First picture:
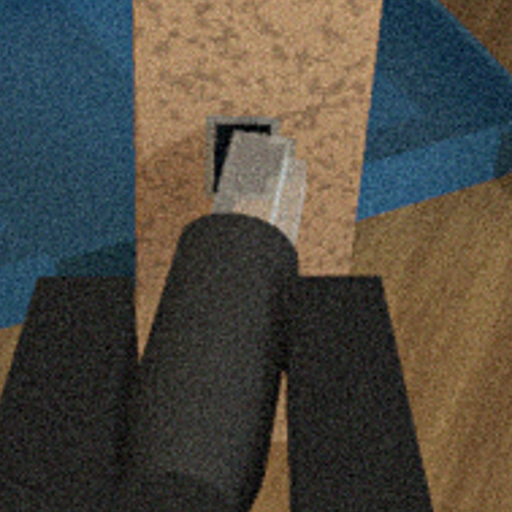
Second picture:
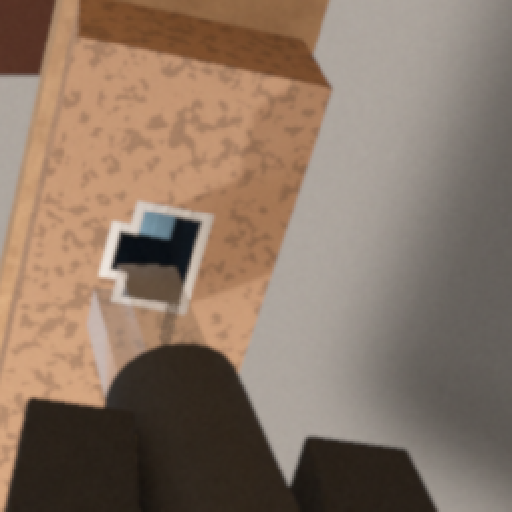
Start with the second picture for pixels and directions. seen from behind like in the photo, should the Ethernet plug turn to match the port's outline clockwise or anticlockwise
clockwise
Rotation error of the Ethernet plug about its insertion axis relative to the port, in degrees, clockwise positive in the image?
-2.7
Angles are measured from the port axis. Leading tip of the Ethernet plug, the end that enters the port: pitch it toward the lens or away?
Away
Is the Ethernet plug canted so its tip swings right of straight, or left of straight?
Left
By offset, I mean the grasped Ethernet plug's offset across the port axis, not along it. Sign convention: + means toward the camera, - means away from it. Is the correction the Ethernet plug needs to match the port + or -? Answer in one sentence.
The correction is +.
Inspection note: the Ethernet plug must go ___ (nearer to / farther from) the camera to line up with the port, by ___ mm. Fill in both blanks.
Nearer to, 3 mm
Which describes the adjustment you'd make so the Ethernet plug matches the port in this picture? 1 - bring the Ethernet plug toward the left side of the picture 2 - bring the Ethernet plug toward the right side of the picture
2
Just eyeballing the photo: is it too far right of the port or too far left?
It's too far left.
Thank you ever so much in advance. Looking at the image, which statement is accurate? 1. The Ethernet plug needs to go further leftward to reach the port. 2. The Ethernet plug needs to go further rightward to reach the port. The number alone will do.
2
